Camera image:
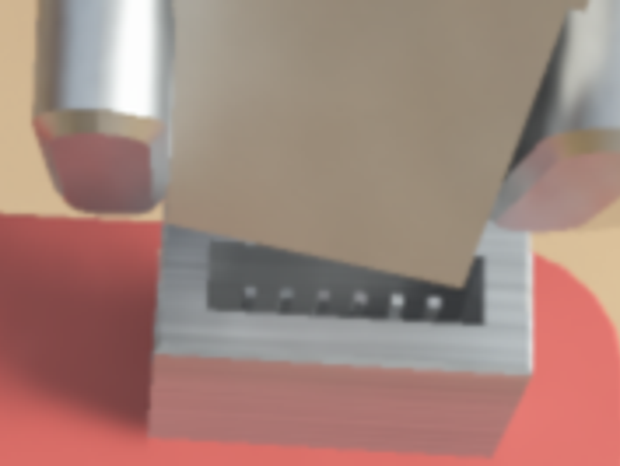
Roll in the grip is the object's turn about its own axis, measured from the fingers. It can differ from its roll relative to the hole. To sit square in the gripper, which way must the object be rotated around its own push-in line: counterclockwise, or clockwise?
It must be rotated counterclockwise, by 11 degrees.
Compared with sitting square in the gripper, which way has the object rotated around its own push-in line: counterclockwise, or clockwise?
It has rotated clockwise, by 11 degrees.
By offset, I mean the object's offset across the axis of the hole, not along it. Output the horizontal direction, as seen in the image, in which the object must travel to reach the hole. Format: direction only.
right
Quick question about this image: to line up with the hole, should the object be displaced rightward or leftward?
It should be displaced rightward.
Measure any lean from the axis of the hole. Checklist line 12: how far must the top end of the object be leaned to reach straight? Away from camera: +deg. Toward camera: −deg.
5°
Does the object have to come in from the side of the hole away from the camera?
No
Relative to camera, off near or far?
Near
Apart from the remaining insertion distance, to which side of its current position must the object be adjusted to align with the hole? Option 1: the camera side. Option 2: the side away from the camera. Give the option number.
2
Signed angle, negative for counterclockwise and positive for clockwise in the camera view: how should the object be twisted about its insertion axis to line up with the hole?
-11°
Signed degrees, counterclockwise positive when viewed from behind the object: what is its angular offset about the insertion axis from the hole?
-11
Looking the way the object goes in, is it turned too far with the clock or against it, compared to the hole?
With it
